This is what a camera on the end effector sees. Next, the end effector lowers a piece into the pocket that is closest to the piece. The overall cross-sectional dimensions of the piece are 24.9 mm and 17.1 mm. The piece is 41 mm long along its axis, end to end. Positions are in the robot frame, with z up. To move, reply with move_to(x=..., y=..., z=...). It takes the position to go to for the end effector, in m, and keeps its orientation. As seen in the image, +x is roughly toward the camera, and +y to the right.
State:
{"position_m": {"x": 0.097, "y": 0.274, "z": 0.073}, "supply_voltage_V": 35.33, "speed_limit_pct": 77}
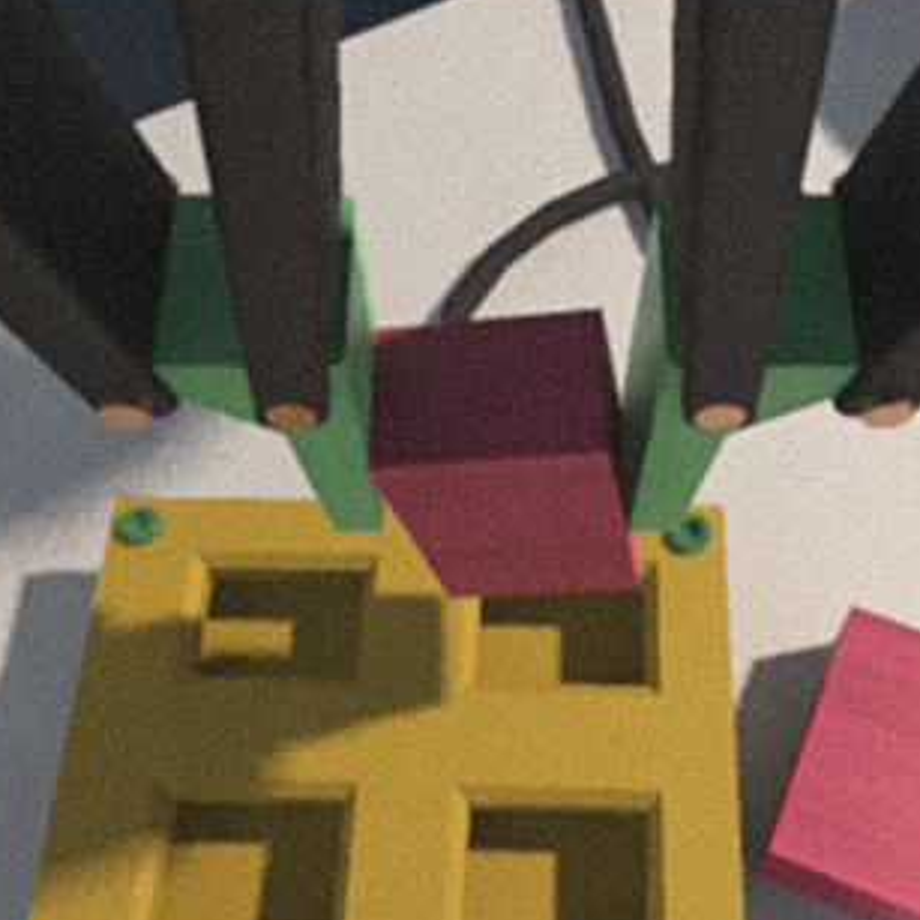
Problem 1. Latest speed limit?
77%
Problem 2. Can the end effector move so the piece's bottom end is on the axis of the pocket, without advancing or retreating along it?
move_to(x=0.099, y=0.276, z=0.073)
